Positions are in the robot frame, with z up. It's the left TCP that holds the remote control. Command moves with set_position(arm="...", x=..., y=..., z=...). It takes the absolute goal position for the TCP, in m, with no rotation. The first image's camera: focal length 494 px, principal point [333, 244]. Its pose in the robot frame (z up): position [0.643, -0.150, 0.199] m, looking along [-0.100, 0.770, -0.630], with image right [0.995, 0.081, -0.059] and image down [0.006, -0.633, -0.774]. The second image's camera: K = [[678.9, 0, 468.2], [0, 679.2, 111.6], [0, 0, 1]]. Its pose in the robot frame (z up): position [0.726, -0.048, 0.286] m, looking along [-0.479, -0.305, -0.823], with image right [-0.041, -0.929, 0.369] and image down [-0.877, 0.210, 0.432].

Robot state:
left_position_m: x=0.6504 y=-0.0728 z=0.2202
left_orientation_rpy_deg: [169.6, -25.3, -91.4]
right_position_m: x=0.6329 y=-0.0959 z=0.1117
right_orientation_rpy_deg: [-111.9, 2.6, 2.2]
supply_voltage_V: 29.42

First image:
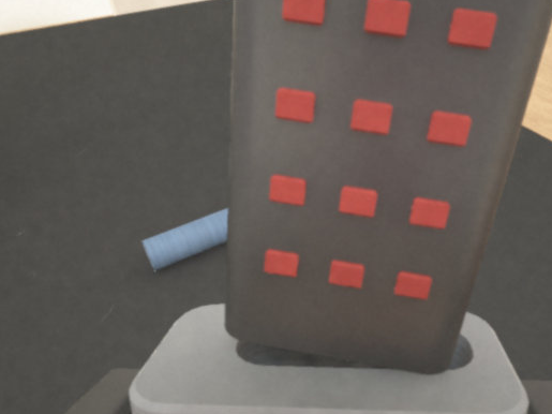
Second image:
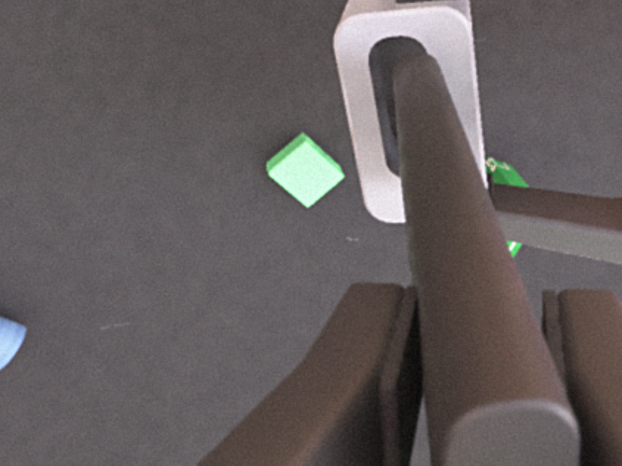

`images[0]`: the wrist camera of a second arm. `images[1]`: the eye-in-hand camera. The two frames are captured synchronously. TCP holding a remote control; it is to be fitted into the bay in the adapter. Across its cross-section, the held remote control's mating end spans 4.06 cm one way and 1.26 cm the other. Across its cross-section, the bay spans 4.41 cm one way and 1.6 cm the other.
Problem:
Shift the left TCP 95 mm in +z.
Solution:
set_position(arm="left", x=0.6504, y=-0.0728, z=0.3152)
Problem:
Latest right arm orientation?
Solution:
[-111.9, 2.6, 2.2]
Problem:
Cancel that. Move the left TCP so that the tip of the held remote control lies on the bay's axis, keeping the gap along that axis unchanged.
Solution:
set_position(arm="left", x=0.6531, y=-0.0694, z=0.2189)
